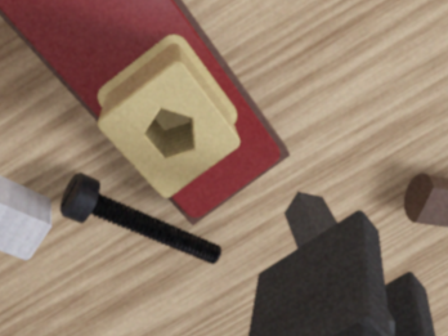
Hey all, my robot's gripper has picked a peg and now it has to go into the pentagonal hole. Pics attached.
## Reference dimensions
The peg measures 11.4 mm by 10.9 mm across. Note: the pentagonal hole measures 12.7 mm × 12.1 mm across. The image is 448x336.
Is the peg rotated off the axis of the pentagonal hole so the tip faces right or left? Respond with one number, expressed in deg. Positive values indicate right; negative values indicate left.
1
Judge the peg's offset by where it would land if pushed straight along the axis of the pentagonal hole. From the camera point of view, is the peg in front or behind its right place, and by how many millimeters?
Behind, 27.5 mm
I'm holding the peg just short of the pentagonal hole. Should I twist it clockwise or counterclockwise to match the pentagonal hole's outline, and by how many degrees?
Clockwise, 5 degrees.
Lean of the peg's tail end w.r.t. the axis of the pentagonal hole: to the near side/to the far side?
near side
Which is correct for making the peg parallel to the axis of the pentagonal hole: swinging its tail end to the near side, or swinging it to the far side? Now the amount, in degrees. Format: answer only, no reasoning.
far side, 4°
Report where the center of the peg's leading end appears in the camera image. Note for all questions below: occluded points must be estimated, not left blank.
[305, 210]
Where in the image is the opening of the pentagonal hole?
[171, 134]
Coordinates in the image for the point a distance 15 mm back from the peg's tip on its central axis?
[315, 231]
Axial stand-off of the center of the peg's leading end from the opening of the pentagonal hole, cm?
0.71 cm
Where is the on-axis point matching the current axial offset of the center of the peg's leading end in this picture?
[171, 142]
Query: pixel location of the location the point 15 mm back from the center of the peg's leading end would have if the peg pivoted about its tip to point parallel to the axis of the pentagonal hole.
[317, 233]
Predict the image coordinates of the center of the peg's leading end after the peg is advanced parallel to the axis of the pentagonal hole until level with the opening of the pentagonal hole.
[300, 199]
